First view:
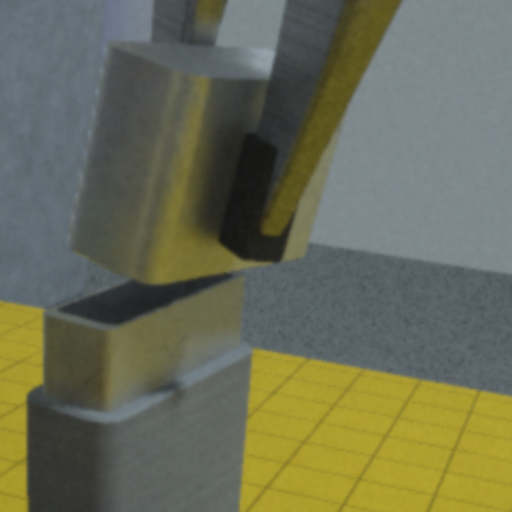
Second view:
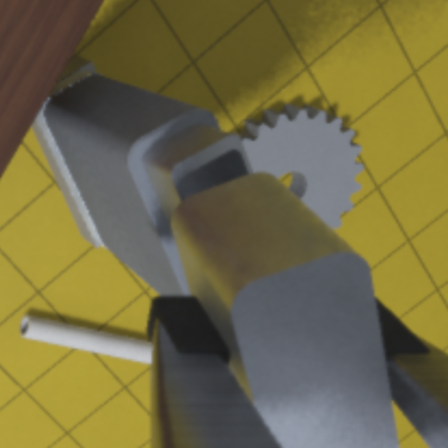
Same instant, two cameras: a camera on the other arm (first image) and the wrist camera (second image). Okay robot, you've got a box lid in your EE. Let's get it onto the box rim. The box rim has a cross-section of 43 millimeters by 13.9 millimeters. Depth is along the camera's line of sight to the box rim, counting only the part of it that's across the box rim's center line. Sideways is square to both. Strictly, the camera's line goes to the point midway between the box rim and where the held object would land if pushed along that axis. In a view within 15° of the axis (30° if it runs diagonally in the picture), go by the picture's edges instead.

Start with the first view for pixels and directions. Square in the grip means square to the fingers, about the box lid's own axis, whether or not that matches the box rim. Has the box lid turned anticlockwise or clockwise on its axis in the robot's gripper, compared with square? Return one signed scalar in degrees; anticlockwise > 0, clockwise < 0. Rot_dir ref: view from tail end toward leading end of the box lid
23
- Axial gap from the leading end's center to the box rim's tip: 7 mm
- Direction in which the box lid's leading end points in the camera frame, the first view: [-0.23, 0.86, 0.46]
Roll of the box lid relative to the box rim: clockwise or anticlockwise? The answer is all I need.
Clockwise
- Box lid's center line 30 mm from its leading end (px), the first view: (238, 68)
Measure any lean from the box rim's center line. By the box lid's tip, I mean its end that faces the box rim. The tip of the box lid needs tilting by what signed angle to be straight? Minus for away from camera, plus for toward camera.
+2°
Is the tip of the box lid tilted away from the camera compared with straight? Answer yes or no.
yes
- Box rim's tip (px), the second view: (241, 249)
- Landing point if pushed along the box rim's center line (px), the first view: (190, 289)
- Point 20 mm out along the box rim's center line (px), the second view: (301, 286)
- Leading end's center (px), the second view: (248, 298)
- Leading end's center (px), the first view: (193, 250)
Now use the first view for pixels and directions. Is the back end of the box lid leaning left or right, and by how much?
Right, 10°
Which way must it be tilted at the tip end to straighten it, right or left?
right
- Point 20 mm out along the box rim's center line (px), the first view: (155, 171)
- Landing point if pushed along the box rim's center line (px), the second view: (230, 285)
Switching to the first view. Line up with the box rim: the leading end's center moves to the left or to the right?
Left
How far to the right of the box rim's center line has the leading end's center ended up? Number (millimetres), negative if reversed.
7
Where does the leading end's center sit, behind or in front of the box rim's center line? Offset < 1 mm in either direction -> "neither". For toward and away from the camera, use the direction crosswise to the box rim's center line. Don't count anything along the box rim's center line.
Behind
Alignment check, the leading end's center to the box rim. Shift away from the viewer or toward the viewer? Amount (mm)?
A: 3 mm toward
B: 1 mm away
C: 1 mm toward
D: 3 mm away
A
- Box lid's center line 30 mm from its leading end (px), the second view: (319, 394)
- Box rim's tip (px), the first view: (150, 291)
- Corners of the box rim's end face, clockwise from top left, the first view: (37, 312), (184, 258), (249, 273), (108, 331)
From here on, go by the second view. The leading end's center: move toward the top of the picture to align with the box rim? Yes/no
Yes
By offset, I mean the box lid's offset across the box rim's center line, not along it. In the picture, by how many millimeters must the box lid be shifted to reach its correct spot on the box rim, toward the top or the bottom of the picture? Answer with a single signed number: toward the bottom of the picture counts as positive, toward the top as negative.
-7 mm
